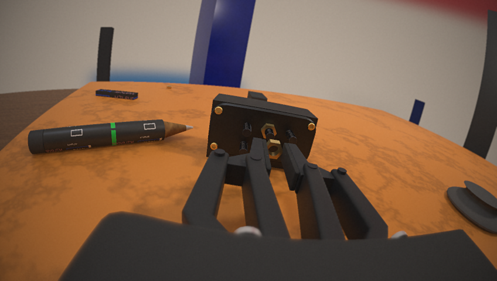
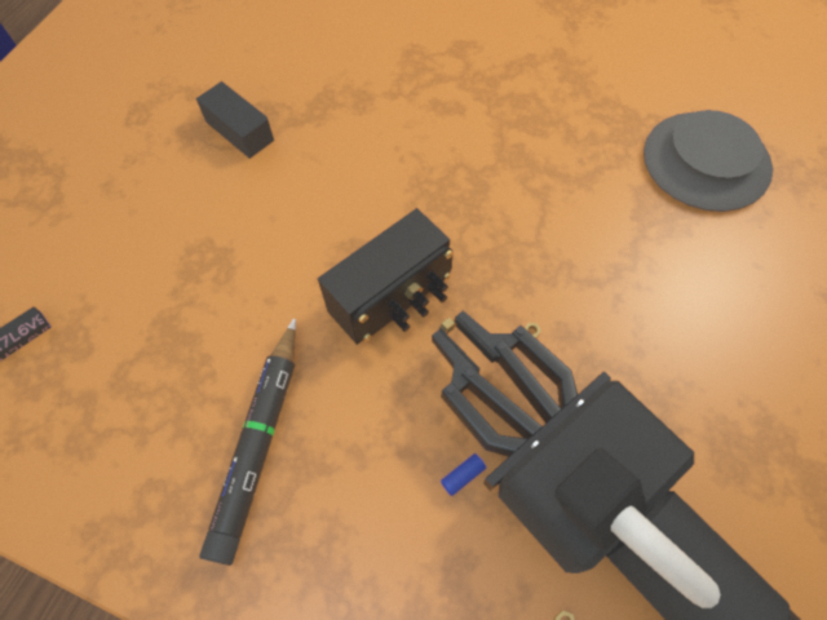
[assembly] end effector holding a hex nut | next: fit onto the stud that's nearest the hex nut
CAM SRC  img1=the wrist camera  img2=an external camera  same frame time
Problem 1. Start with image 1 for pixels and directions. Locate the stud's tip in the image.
[270, 136]

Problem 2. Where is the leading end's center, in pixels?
[272, 147]

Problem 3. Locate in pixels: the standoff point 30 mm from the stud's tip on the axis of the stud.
[275, 156]

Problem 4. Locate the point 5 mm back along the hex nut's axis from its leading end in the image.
[273, 150]

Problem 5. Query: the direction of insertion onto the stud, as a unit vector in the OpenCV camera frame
[0.01, -0.36, 0.93]

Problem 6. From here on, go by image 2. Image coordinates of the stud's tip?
[426, 304]

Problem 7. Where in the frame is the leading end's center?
[444, 323]

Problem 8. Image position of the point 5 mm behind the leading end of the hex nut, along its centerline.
[450, 329]

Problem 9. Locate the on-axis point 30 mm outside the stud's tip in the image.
[459, 338]

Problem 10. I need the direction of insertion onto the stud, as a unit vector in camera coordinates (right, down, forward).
[-0.65, -0.68, 0.35]

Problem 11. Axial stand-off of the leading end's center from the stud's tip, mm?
17.2 mm

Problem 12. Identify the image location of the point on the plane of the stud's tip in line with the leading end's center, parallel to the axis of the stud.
[426, 304]

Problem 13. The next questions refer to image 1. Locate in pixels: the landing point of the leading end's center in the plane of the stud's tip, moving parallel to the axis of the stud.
[270, 137]

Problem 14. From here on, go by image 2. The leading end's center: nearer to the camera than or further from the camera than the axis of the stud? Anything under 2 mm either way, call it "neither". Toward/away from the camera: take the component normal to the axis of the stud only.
neither
